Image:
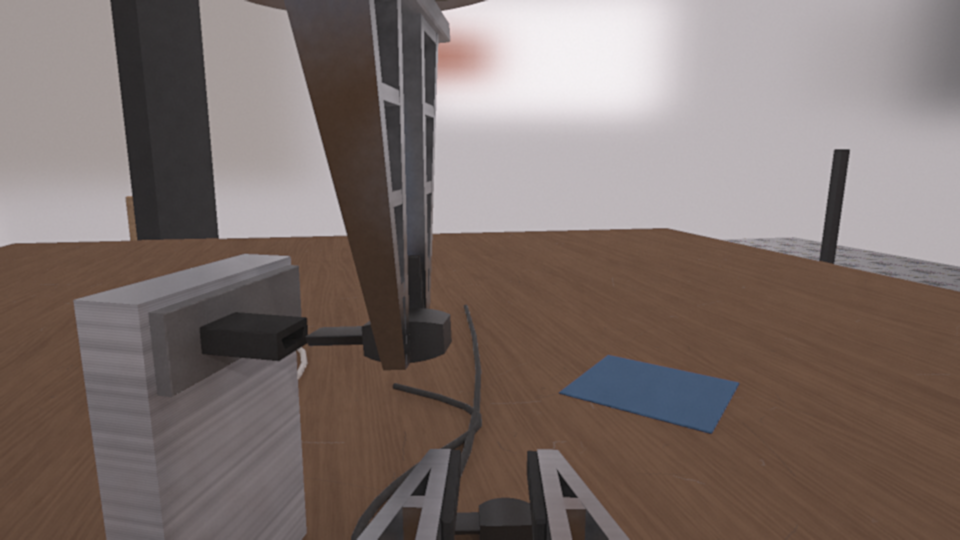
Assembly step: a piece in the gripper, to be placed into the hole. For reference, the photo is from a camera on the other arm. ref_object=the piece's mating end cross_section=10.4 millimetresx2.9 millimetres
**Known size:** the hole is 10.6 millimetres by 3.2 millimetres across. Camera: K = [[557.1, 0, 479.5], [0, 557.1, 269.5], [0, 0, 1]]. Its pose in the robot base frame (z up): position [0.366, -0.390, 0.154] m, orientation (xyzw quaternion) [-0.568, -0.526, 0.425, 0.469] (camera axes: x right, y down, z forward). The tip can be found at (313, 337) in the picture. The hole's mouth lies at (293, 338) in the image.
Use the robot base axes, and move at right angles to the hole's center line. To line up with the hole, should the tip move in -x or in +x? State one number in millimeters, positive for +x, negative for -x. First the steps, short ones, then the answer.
Move down in the image ≈ 0.7 mm, along [0.33, -0.10, -0.94]
Move away from the camera ≈ -2.3 mm, along [-0.90, 0.27, -0.35]
x: 0.7 × 0.33 + -2.3 × -0.9 = 2.3 mm
Answer: 2.3
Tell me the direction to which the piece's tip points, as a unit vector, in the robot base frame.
[-0.18, -0.98, -0.07]
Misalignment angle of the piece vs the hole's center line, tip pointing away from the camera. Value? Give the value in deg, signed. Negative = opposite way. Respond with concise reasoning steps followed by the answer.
If it were straight, the piece would be seen about 62° from end-on
It's seen about 67° from end-on
Its tail end leans 67 - 62 = 5° away from the camera, so its tip points toward the camera
Answer: -5
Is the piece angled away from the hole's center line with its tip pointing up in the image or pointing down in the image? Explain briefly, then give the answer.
Tip at (313, 337)
30 mm back along its center line: (429, 333)
If it were straight, that would be at (426, 346)
The difference has a component of 12.8 px up in the image
At about 4.07 px/mm, that's 12.8 / 4.07 = 3.1 mm
Its tail end leans asin(3.1 / 30) = 6° that way, so its tip points down in the image
Answer: Down
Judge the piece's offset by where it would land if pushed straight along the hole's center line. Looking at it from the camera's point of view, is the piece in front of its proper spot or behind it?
behind
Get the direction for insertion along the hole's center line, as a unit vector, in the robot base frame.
[-0.29, -0.96, 0.00]
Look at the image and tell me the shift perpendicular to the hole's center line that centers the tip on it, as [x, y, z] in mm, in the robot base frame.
[2.4, -0.7, 0.1]
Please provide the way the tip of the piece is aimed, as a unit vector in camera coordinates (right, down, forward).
[-0.99, 0.04, 0.10]
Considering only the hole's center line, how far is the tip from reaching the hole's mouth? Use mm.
4.3 mm
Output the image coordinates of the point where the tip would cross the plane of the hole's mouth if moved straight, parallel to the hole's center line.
(298, 335)
